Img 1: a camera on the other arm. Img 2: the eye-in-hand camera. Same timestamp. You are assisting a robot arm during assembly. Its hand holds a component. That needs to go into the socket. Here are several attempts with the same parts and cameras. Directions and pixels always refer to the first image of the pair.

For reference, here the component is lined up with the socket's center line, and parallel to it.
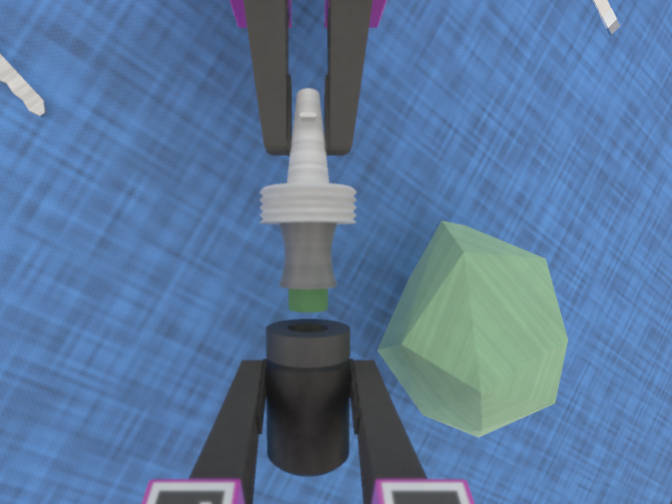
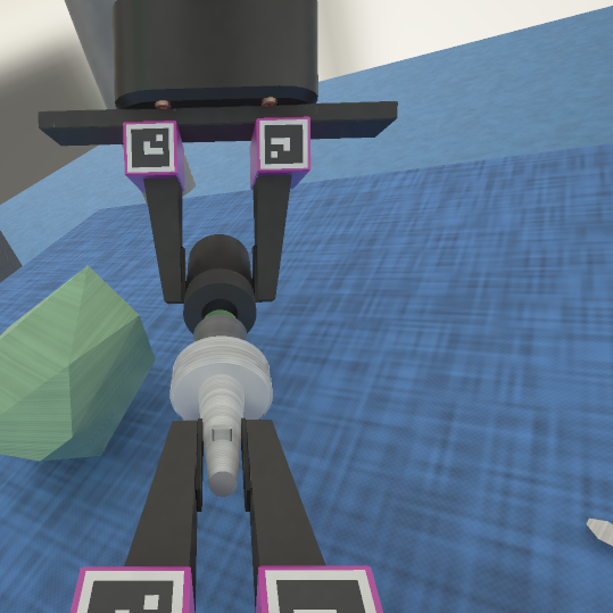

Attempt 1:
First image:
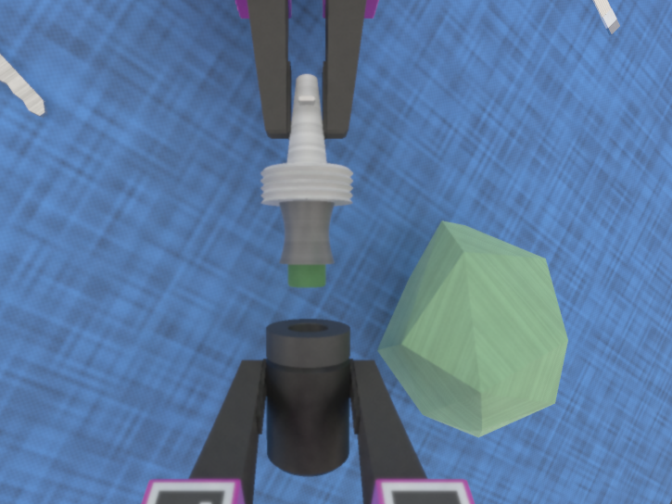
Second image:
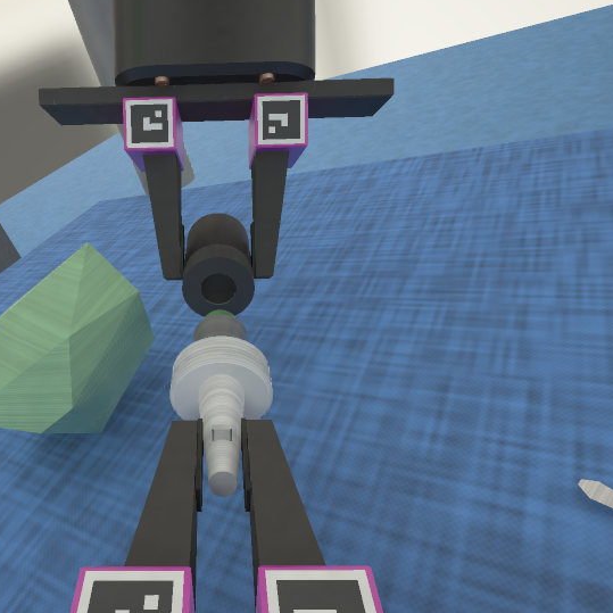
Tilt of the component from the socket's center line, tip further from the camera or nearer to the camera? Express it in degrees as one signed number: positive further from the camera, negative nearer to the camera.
0

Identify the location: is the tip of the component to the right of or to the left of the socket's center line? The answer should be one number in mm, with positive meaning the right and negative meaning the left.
-0.4

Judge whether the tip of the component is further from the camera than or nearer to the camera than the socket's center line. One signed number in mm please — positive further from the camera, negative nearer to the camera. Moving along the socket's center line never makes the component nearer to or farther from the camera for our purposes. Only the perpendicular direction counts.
6.0

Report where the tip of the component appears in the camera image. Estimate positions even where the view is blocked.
(306, 285)

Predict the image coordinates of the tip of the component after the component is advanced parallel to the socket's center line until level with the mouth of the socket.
(306, 322)

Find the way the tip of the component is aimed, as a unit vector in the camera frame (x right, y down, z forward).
[0.00, 1.00, 0.07]
